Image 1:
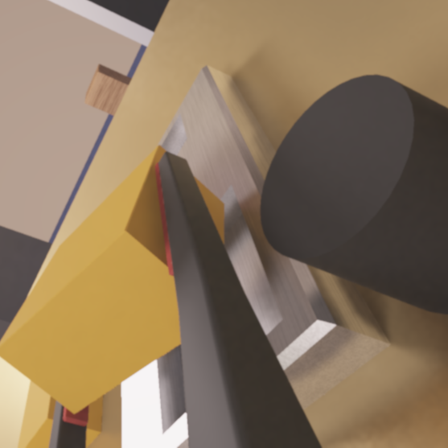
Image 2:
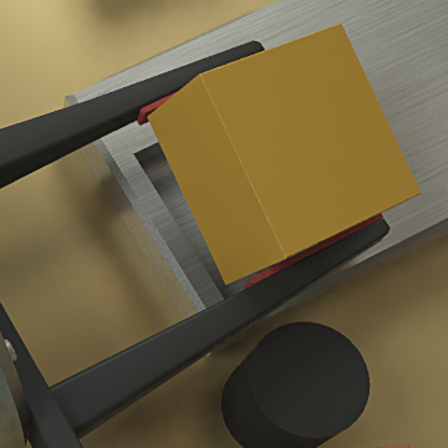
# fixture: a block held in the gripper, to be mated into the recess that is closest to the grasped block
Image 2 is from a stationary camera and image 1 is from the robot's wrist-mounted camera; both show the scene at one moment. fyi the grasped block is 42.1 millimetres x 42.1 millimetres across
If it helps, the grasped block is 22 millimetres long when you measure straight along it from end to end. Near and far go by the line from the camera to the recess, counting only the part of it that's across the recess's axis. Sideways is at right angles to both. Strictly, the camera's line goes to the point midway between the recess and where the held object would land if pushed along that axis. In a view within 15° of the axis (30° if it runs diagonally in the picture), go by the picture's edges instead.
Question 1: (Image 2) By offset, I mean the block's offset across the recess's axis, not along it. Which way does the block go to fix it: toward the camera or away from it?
Away from the camera, 4 mm.
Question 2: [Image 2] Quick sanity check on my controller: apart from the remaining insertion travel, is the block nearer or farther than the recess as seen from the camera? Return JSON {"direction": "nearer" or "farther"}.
{"direction": "nearer"}
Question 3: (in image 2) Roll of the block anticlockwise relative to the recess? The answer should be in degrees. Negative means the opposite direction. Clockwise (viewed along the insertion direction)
0
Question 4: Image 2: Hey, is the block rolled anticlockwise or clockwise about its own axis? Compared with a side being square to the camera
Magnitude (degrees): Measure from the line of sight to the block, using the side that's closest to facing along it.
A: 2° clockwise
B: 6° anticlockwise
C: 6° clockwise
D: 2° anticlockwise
C
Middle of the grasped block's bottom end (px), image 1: (155, 301)
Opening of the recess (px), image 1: (198, 303)
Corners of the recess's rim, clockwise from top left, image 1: (231, 184), (282, 319), (162, 435), (151, 294)
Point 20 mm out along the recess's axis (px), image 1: (124, 277)
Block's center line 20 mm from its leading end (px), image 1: (89, 246)
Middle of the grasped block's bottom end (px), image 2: (253, 172)
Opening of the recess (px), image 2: (254, 188)
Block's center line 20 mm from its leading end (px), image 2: (309, 139)
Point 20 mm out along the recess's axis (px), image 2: (279, 147)
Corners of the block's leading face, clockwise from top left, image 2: (146, 117), (280, 67), (353, 223), (225, 285)
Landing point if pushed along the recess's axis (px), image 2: (240, 195)
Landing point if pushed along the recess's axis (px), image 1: (201, 317)
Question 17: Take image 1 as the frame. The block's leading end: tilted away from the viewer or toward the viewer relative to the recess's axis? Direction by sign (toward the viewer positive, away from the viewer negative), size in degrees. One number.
1
